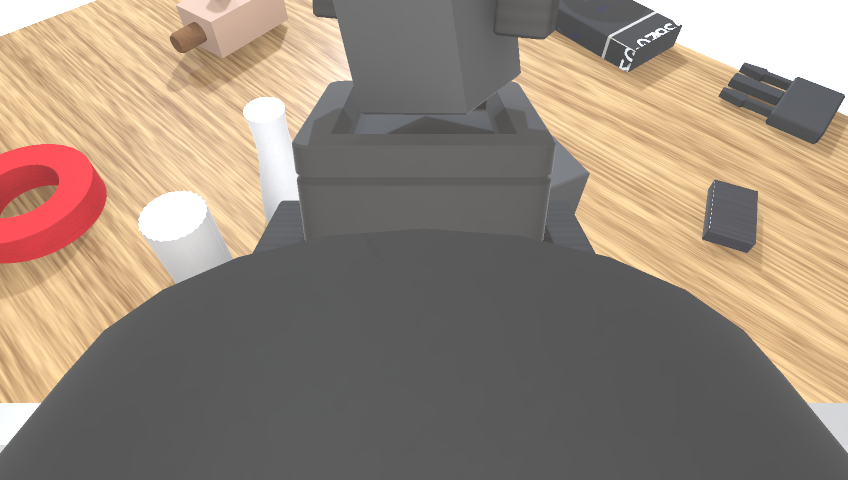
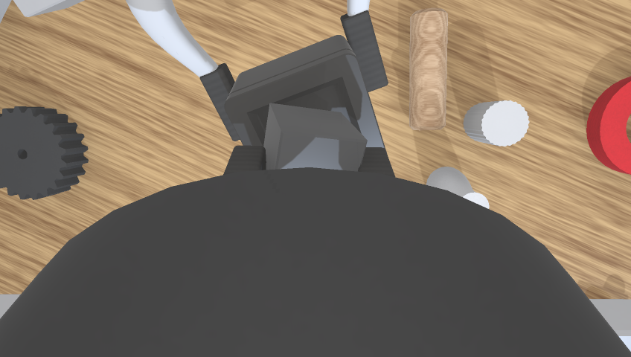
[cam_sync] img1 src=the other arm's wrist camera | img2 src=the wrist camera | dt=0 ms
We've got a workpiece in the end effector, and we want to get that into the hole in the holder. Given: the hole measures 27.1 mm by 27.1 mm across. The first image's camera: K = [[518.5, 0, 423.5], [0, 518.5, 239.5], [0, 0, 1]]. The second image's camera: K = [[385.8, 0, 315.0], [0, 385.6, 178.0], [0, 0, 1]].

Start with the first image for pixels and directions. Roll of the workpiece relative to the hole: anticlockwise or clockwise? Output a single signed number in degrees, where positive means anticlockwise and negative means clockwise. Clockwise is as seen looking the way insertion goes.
-32
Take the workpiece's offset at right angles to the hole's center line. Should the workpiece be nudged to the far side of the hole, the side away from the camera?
Yes
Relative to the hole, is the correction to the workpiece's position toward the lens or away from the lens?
Away from the lens
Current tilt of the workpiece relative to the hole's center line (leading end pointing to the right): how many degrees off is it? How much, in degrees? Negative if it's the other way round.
10
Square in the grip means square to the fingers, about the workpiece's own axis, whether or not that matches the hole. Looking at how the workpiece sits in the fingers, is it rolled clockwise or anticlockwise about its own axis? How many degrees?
clockwise, 10 degrees
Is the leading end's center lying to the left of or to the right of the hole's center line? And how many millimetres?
right, 3.5 mm
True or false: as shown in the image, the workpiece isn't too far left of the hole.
True
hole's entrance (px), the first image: (424, 107)
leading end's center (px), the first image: (442, 95)
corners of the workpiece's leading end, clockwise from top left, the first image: (365, 114), (424, 79), (517, 76), (466, 115)
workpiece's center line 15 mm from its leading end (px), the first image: (428, 9)
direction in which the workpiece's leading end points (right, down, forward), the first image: [0.18, 0.85, 0.50]
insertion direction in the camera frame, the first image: [0.00, 0.86, 0.51]
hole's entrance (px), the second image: (311, 138)
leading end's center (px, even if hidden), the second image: (299, 141)
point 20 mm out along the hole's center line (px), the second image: (314, 168)
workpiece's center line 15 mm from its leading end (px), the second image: (309, 160)
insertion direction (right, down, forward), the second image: [-0.04, -0.50, 0.87]
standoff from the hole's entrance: 2.8 mm
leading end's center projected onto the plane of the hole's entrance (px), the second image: (299, 137)
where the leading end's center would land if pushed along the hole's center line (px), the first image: (442, 109)
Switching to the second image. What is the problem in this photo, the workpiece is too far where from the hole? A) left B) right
A
